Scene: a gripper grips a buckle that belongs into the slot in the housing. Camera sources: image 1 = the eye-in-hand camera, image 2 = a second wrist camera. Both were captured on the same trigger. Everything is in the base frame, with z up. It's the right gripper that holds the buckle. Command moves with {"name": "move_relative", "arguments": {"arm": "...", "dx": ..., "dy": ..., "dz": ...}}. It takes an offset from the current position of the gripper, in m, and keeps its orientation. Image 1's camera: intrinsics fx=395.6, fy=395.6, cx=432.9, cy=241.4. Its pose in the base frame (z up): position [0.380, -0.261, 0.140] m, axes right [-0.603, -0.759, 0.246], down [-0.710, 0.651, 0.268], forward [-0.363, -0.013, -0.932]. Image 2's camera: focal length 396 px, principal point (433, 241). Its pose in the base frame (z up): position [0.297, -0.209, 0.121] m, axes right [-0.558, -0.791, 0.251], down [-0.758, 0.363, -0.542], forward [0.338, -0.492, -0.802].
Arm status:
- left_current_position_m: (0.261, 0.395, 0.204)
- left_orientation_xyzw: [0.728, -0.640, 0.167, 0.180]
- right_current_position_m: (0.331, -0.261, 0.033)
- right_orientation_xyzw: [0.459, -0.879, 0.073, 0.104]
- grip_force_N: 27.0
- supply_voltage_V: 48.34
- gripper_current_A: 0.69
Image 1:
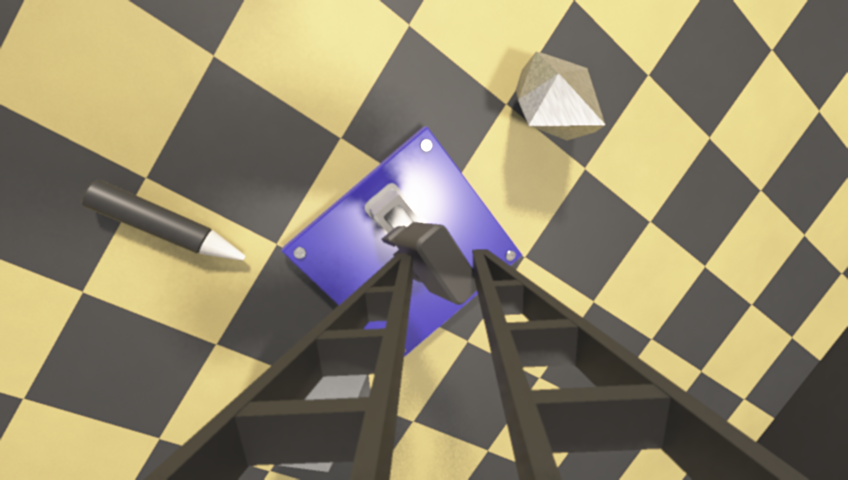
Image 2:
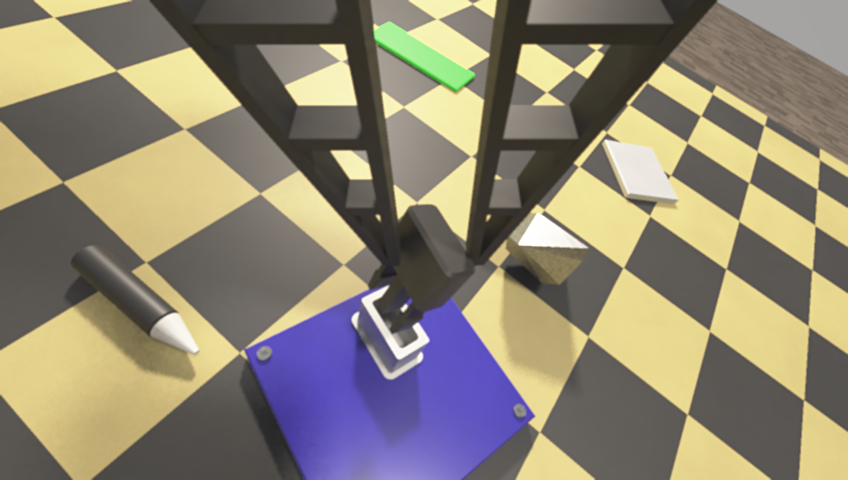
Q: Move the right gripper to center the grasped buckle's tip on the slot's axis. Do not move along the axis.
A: {"name": "move_relative", "arguments": {"arm": "right", "dx": 0.000, "dy": -0.006, "dz": 0.000}}
